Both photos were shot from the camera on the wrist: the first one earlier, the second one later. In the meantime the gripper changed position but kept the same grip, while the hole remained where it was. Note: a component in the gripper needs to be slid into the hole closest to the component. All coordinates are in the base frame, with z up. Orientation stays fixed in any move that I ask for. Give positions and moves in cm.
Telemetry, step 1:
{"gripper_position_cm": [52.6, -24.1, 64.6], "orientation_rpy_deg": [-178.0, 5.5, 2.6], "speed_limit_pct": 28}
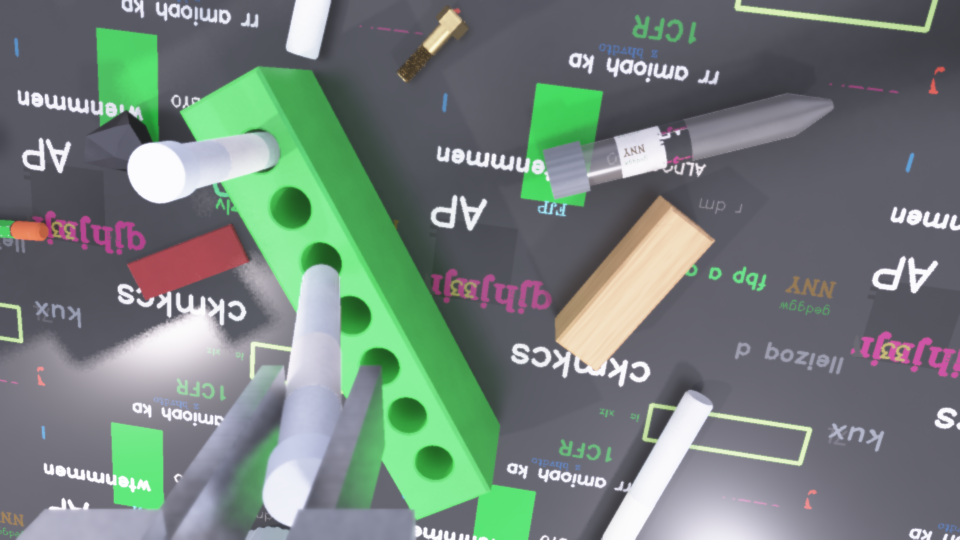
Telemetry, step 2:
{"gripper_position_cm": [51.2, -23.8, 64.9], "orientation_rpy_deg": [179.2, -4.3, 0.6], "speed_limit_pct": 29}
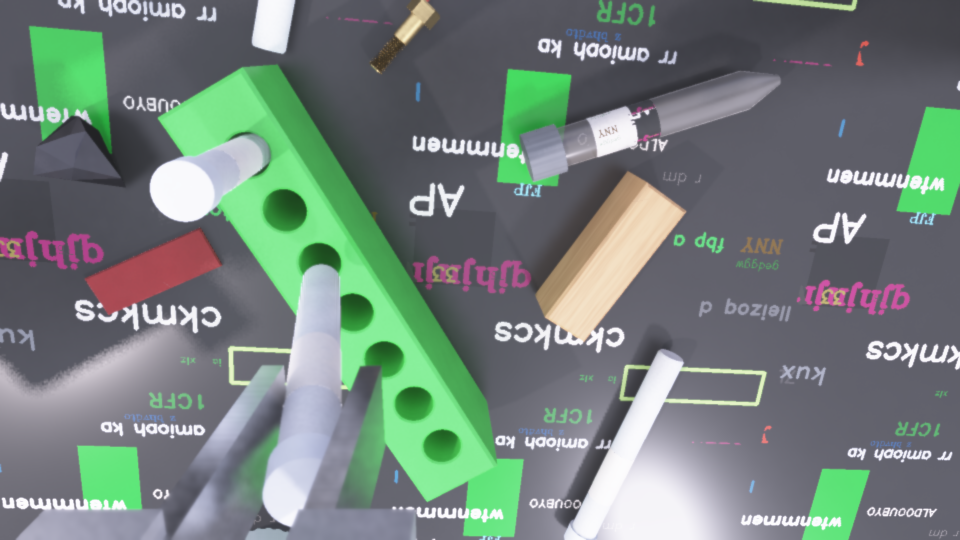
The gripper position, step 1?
[52.6, -24.1, 64.6]

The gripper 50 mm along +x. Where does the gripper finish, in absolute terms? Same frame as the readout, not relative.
[56.2, -23.8, 64.9]

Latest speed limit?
29%
